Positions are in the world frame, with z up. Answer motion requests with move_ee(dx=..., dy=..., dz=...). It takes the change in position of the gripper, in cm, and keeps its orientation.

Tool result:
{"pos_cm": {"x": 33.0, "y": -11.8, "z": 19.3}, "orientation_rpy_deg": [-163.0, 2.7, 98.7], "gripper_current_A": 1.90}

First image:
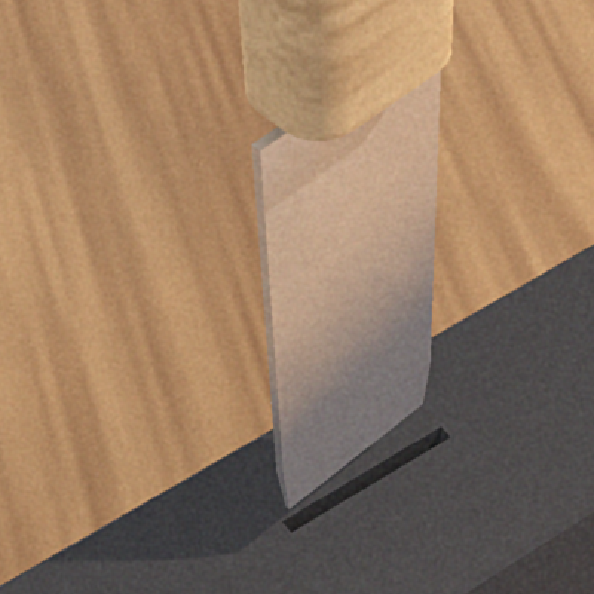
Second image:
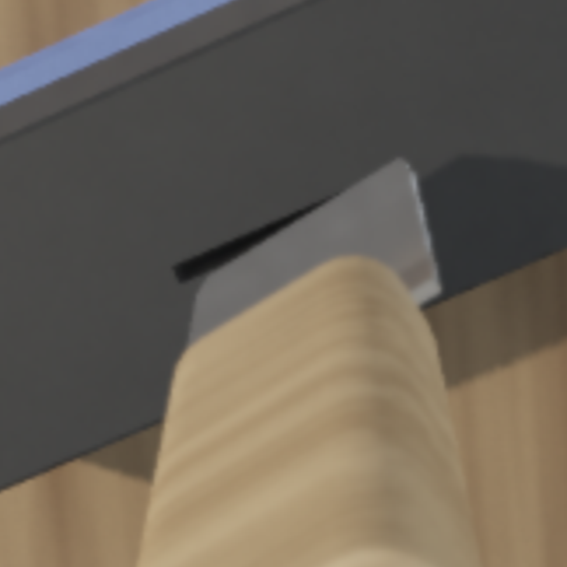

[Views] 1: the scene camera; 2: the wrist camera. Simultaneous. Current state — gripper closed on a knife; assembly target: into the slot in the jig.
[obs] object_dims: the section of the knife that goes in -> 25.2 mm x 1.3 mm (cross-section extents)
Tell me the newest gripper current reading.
1.90 A
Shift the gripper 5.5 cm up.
move_ee(dx=0.0, dy=0.0, dz=5.5)
